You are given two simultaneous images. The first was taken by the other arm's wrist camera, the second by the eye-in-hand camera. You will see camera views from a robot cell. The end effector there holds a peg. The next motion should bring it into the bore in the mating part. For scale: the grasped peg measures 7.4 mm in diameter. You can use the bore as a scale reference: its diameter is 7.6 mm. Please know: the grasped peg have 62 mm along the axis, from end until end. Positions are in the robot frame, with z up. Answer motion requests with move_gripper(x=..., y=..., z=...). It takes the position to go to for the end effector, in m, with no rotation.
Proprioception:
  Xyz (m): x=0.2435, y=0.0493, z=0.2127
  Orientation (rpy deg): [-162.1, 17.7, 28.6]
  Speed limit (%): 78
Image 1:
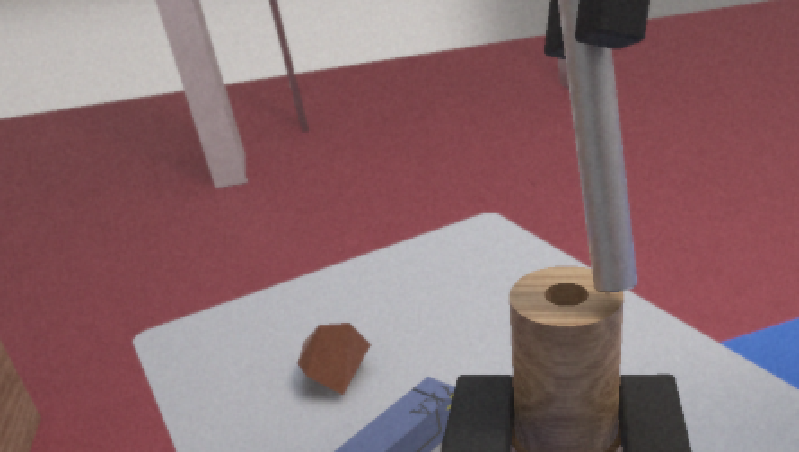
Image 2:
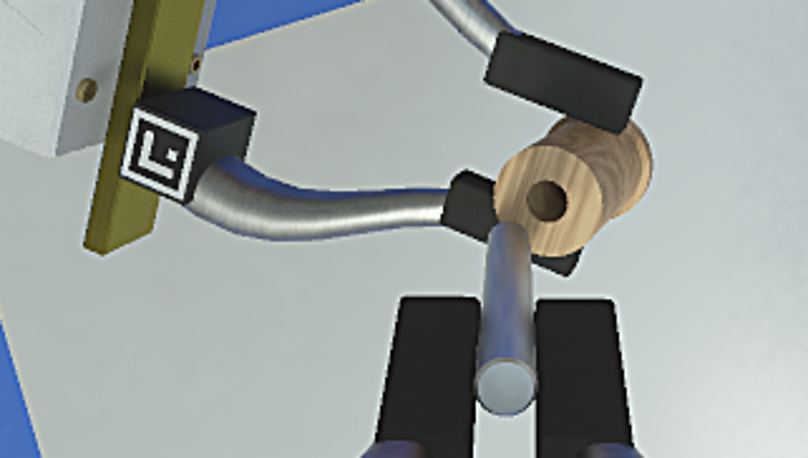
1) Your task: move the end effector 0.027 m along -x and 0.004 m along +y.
move_gripper(x=0.2165, y=0.0533, z=0.2127)
